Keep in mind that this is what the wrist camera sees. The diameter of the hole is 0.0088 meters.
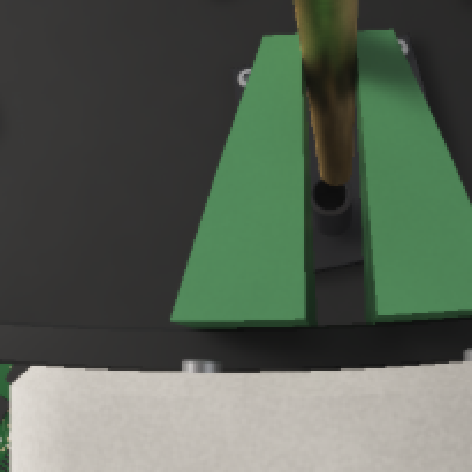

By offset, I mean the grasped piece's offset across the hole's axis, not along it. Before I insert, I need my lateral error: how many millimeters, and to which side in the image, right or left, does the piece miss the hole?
1.6 mm, right
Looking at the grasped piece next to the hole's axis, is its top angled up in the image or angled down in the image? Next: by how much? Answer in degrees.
Down, 2.9 degrees
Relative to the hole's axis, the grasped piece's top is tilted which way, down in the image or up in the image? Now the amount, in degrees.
Down, 2.9 degrees
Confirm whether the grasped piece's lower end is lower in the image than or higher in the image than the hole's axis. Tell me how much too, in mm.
Higher, 3.4 mm
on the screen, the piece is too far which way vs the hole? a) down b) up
b
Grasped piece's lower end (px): (335, 170)
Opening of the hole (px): (330, 193)
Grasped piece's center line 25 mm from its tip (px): (334, 143)
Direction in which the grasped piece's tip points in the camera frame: [0.05, 0.36, 0.93]
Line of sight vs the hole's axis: 14.5 degrees
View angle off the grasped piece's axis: 13.4 degrees
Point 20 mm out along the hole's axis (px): (328, 172)
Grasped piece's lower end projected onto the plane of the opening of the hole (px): (336, 180)
